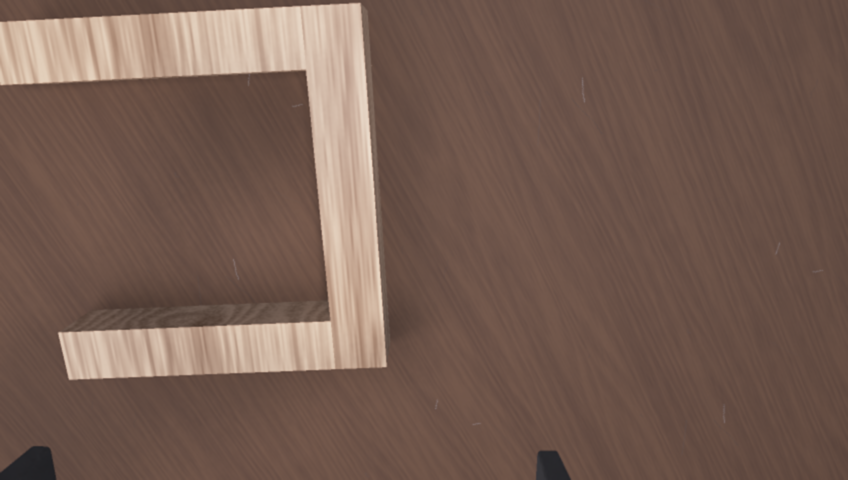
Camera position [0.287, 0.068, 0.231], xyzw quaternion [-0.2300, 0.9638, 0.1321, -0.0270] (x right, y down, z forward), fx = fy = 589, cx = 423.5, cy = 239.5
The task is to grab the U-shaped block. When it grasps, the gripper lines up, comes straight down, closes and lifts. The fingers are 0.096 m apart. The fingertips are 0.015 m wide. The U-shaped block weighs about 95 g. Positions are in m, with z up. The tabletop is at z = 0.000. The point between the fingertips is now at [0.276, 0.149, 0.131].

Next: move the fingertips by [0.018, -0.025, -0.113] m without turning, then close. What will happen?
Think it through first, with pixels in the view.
Open fingertips: [216, 208] and [474, 209]
Their height above the table: 0.018 m
Way in: clear.
The fingers overlap it by 0.005 m from their tips.
Width at the pads: 0.020 m
Once gripped, the pads press on it head-on.
Weight: about 95 g
Center of mass: [249, 200], 0.040 m horizontally from the middle of where it's gripped
The pads can hold that.
Answer: It's held firmly, and lifts cleanly.

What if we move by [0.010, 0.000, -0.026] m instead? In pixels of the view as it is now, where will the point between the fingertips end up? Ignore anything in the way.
[279, 392]

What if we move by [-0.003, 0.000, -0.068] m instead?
[352, 339]

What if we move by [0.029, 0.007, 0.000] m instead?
[144, 450]

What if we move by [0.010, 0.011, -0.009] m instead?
[241, 472]

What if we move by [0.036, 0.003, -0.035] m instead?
[191, 341]
